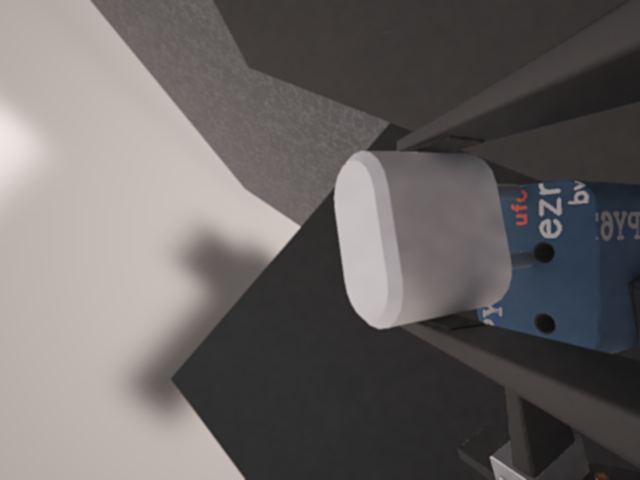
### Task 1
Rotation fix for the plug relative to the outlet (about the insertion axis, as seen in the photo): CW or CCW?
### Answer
CW
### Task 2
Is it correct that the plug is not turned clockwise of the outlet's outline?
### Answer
Yes
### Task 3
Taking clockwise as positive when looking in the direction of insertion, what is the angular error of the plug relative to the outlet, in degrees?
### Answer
-9°
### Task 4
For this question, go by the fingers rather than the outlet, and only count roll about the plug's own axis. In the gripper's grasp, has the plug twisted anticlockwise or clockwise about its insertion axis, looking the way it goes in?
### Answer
Anticlockwise
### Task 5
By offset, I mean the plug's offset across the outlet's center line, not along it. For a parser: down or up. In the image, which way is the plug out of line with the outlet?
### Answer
up
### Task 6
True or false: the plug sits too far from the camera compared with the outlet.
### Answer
True
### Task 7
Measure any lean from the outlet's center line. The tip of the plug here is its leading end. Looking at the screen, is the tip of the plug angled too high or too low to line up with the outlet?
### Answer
Too high
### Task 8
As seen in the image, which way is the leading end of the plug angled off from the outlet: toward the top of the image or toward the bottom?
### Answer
top
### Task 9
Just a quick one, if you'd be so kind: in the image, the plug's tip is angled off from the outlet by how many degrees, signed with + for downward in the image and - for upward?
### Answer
-3°
